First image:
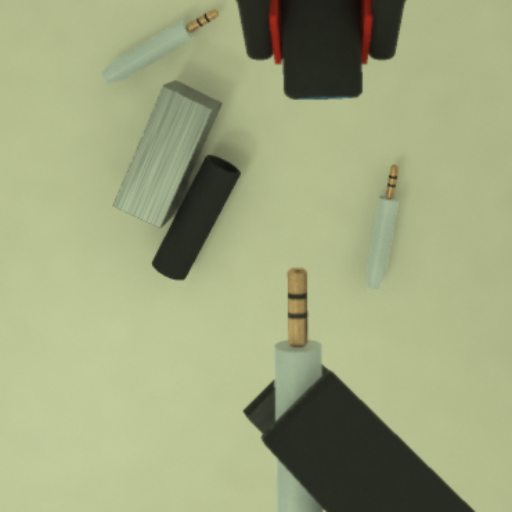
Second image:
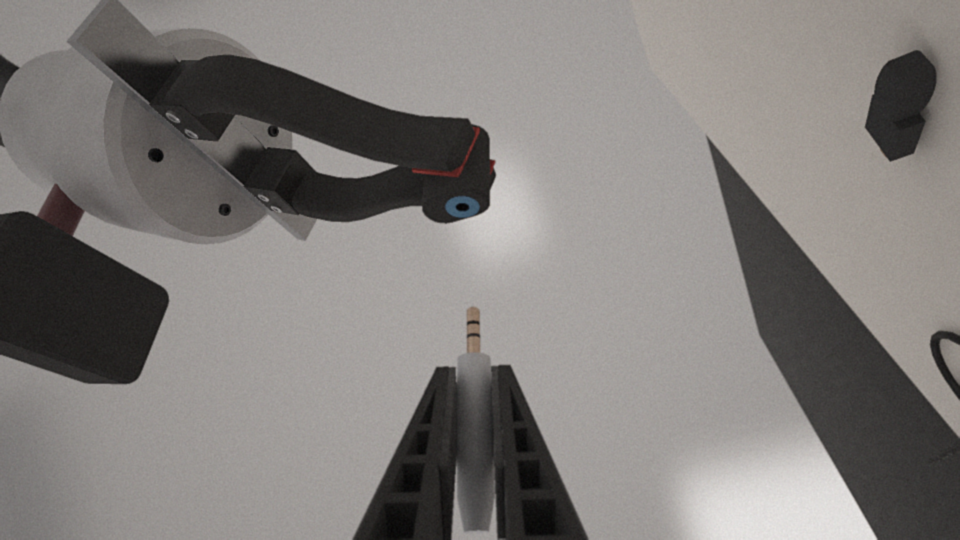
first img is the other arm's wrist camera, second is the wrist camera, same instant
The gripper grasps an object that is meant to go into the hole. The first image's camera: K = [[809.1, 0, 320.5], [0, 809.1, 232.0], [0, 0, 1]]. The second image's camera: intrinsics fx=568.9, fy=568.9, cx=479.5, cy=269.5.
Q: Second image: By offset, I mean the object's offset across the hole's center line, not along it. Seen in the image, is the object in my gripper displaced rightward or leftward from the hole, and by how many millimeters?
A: Rightward, 3.2 mm
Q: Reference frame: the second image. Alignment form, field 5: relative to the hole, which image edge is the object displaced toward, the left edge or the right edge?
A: Right edge
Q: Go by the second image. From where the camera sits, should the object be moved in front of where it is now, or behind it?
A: in front
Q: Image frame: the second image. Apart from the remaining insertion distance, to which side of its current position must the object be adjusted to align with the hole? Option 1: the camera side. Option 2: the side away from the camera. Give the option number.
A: 1
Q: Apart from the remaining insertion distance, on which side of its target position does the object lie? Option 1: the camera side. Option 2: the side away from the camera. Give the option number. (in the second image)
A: 2
